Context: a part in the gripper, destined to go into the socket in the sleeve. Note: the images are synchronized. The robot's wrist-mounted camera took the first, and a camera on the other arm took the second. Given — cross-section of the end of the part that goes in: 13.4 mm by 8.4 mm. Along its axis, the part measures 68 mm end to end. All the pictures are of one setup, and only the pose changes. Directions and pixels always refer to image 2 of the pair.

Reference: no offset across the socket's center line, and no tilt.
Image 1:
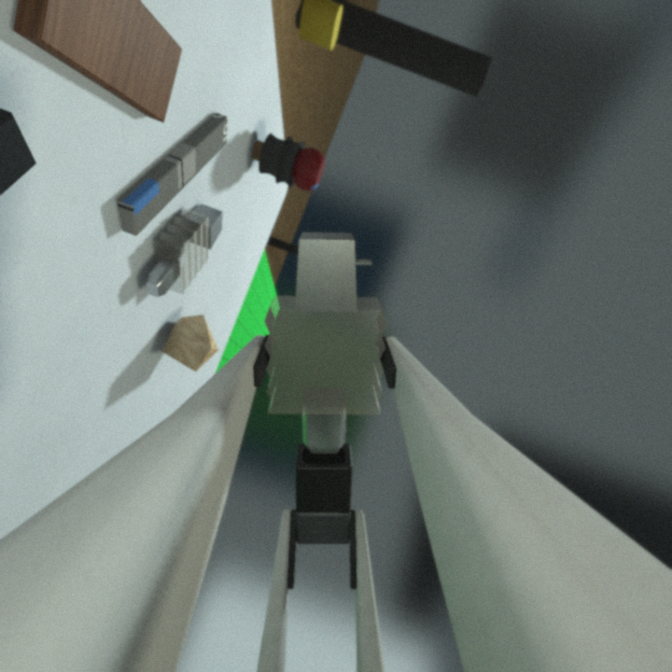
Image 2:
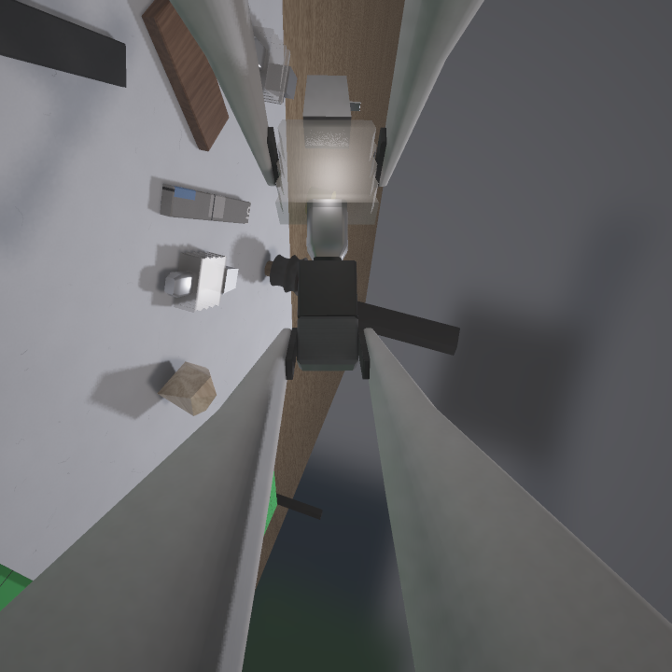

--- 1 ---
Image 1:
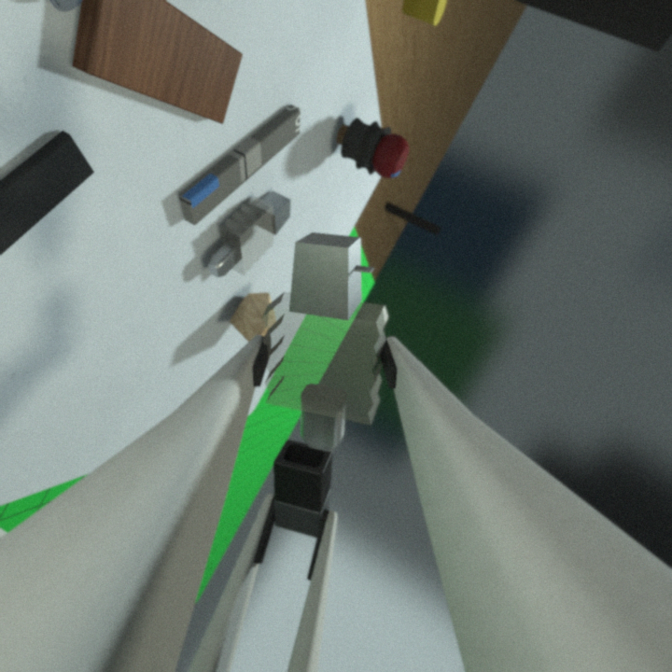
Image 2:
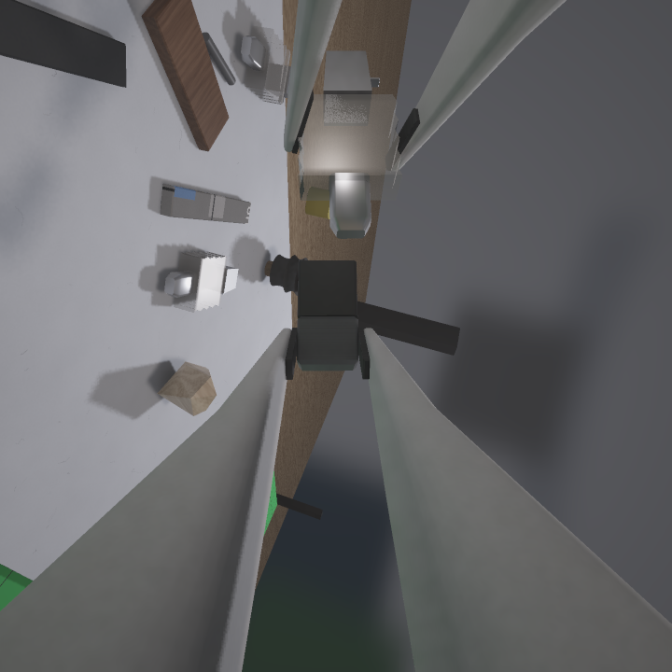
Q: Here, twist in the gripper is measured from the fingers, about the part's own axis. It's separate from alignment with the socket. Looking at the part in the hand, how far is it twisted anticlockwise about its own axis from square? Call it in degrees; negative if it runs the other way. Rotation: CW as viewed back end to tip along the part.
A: -17
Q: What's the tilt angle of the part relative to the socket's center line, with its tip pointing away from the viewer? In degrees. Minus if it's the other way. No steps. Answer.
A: 0
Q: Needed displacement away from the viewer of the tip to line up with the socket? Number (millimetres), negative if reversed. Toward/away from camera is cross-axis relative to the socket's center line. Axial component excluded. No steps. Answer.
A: 3
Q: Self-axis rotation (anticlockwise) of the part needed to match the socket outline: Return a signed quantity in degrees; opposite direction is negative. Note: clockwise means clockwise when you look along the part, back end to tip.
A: 0
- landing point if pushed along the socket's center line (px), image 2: (351, 263)

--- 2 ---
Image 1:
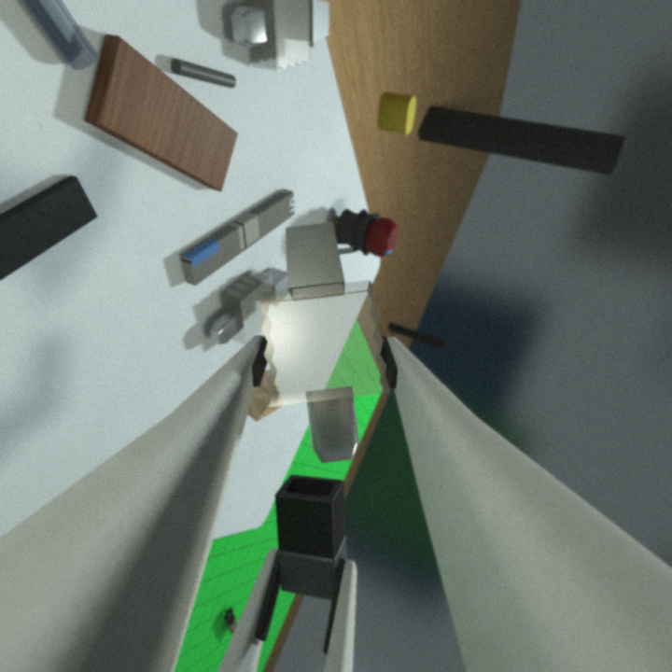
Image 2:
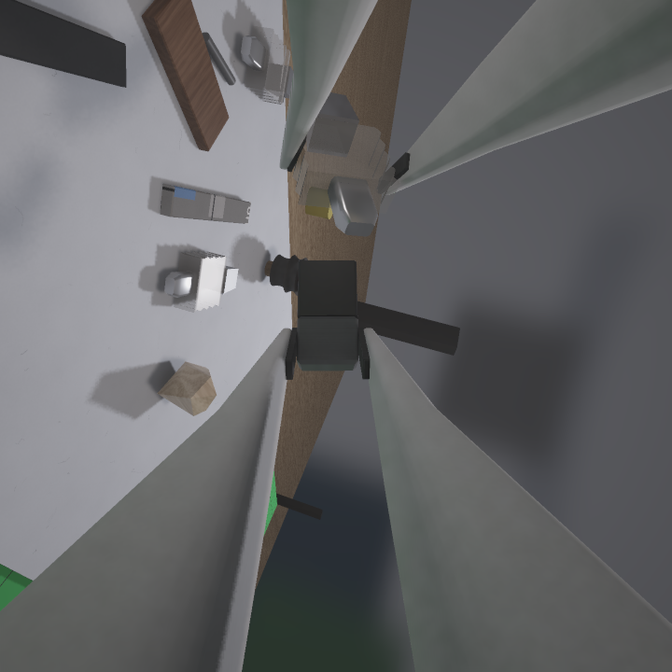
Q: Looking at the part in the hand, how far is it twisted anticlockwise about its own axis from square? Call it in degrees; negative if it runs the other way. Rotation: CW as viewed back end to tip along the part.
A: -2
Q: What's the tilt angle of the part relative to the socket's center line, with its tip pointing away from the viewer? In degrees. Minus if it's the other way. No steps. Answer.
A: -15
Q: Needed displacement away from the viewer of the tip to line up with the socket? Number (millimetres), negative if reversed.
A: 4
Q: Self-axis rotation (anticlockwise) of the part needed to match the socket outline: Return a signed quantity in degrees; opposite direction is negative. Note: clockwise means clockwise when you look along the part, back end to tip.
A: -17
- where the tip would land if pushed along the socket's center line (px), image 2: (360, 262)

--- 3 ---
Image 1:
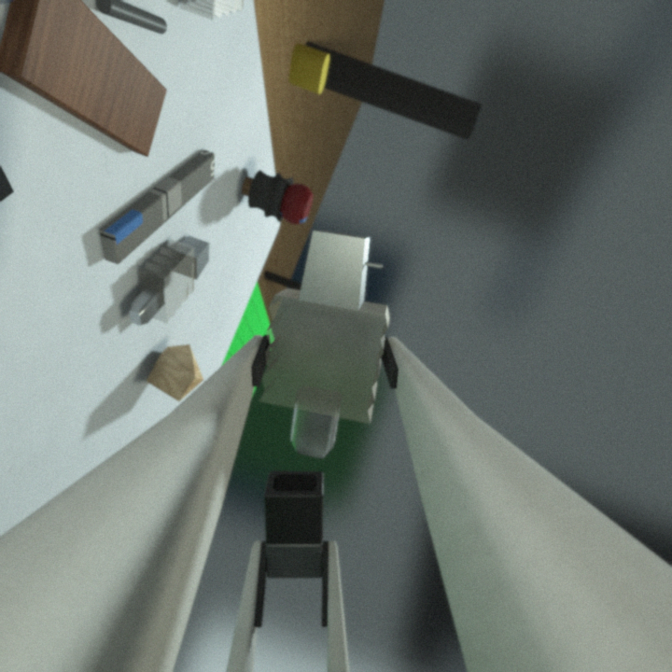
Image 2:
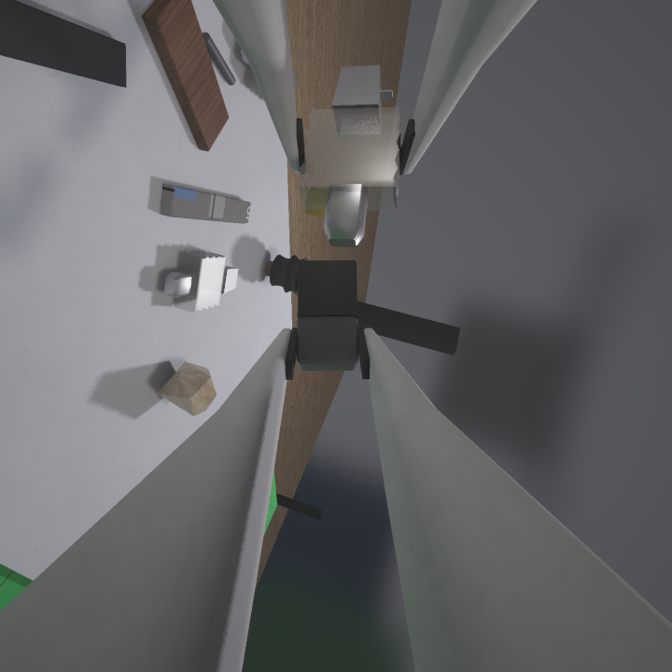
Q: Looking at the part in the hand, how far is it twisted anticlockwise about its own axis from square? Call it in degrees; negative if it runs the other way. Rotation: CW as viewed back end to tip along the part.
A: -10
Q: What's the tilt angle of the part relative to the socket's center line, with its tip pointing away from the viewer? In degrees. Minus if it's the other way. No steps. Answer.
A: 0
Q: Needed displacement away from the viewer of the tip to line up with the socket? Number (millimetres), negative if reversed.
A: -2
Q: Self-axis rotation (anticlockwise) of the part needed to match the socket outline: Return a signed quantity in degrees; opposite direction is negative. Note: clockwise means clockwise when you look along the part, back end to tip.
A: 10
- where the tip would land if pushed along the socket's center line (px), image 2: (342, 271)

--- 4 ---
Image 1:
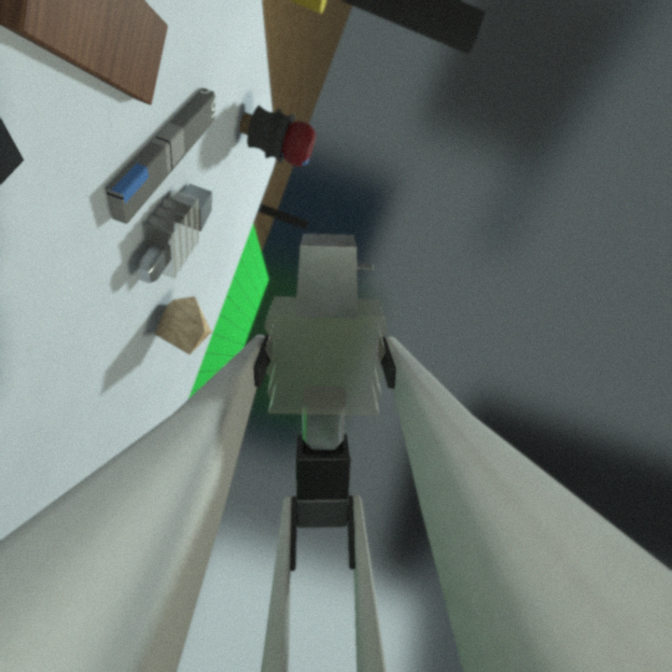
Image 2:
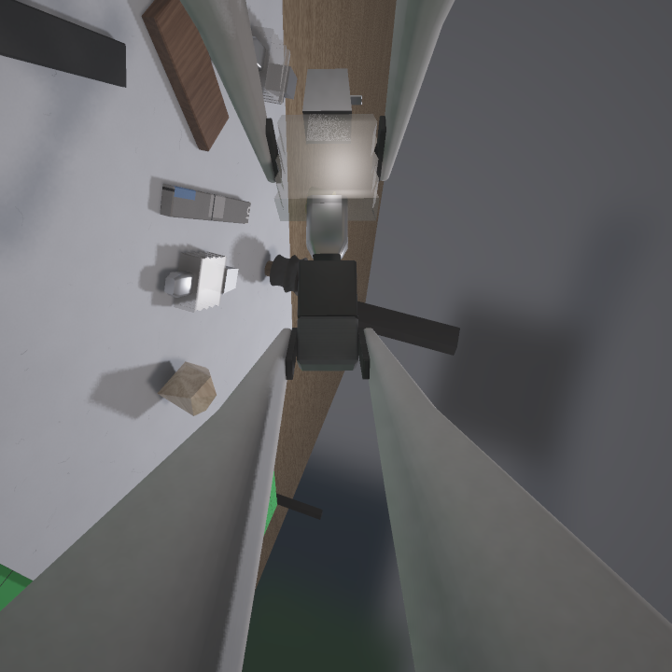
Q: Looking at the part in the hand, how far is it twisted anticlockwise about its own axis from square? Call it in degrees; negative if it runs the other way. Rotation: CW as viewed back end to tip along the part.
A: 0
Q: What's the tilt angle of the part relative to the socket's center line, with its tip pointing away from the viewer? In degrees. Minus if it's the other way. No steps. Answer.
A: 0
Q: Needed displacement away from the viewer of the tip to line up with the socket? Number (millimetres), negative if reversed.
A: 2
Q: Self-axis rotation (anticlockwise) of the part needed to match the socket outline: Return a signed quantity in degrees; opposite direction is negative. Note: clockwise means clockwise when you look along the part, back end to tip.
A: 2
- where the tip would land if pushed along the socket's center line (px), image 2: (327, 265)

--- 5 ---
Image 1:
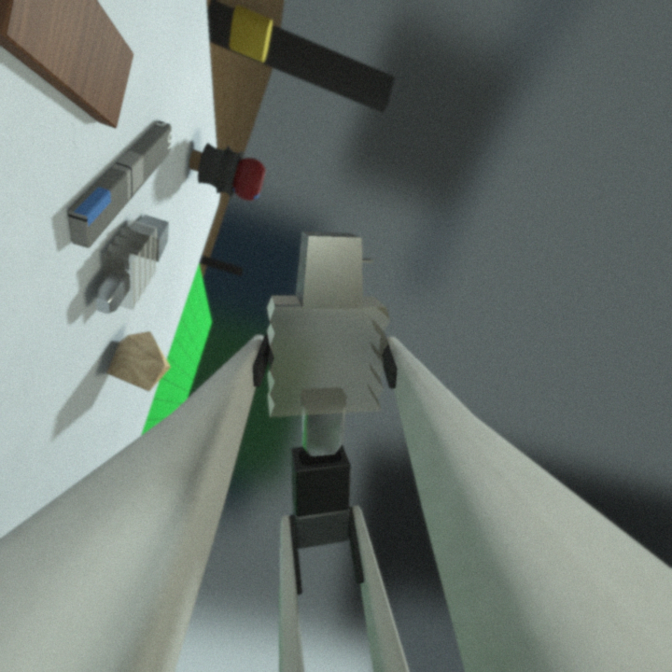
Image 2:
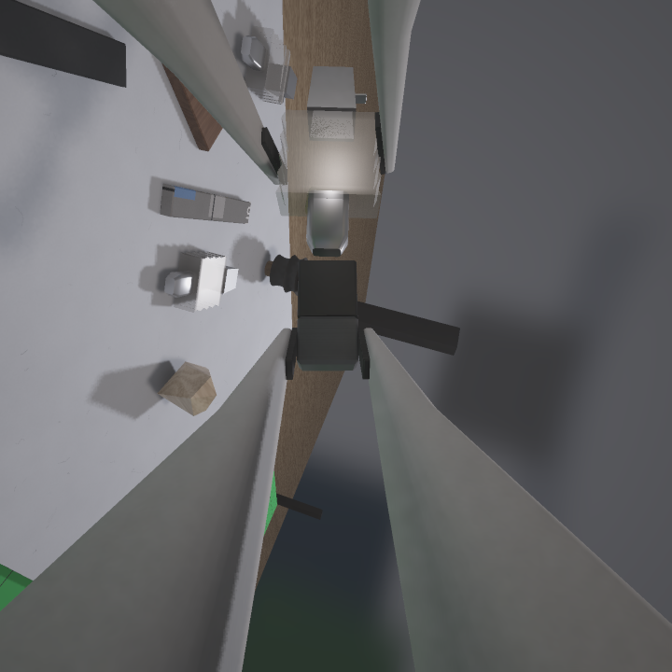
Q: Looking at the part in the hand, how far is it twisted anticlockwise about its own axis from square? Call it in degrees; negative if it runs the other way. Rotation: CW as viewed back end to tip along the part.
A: 10
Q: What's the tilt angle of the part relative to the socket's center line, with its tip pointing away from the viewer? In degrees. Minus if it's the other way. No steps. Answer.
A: -1
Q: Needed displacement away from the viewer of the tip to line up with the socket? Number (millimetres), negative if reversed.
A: 3
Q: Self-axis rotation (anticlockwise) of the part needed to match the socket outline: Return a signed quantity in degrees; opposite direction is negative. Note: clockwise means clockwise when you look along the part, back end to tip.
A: 1
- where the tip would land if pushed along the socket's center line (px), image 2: (326, 264)
